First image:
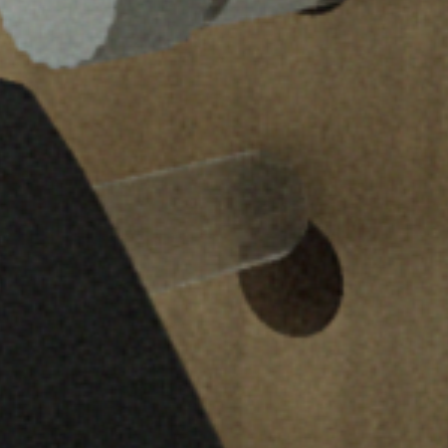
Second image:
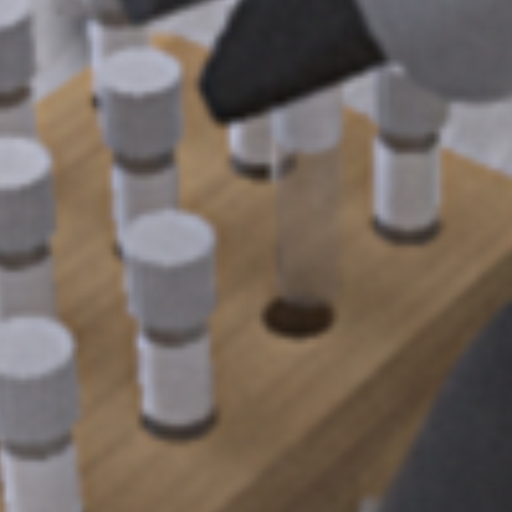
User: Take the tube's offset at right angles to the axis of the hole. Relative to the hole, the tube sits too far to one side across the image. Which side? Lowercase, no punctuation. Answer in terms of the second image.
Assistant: right
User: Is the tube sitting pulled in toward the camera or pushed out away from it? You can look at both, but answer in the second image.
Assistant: Pushed out away from the camera, 5.6 mm.
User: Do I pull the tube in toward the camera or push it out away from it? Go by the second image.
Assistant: Pull it in toward the camera, 5.6 mm.
